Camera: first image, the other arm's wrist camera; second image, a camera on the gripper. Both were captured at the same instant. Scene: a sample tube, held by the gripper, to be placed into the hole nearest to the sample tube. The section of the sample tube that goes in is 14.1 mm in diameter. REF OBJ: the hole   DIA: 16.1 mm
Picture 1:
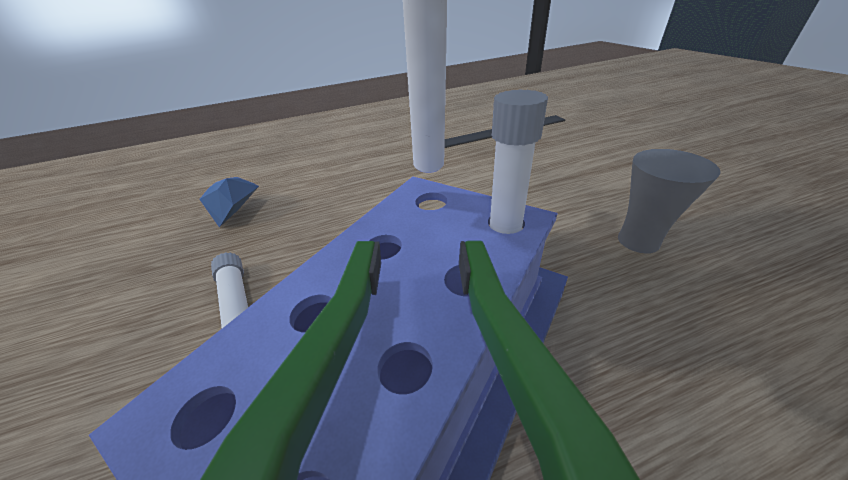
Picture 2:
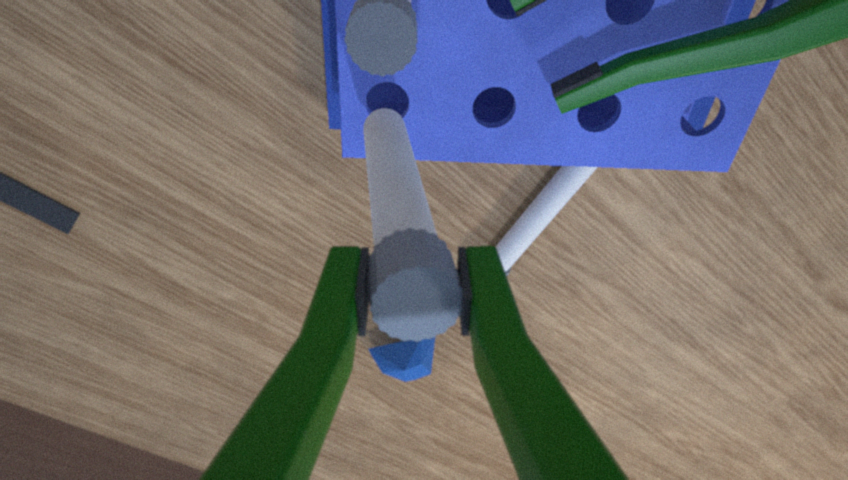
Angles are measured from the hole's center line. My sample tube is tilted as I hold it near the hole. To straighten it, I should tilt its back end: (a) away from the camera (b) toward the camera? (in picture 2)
a

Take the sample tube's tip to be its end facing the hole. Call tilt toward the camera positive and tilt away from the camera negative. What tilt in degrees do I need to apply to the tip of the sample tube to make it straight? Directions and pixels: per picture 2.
+7°

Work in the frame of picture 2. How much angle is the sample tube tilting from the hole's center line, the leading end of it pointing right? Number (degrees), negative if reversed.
-6

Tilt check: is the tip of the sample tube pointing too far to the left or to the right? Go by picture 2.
left

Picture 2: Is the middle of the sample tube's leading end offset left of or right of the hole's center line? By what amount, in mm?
Left, 0.3 mm

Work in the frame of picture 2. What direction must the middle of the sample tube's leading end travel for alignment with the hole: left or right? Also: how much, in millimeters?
Right, 0.3 mm
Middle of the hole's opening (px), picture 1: (431, 201)
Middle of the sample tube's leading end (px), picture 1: (428, 164)
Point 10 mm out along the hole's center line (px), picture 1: (430, 183)
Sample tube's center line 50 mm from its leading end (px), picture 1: (425, 42)
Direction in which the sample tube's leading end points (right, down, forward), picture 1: [0.03, 0.66, 0.75]
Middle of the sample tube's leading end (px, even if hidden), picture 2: (384, 128)
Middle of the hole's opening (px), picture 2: (387, 103)
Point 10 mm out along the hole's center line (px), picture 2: (386, 115)
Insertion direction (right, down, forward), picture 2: [-0.01, -0.62, 0.78]
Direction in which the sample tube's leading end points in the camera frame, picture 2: [-0.12, -0.53, 0.84]
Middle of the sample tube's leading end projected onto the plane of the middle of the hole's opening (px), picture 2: (386, 103)
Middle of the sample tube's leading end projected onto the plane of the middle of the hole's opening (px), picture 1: (431, 200)
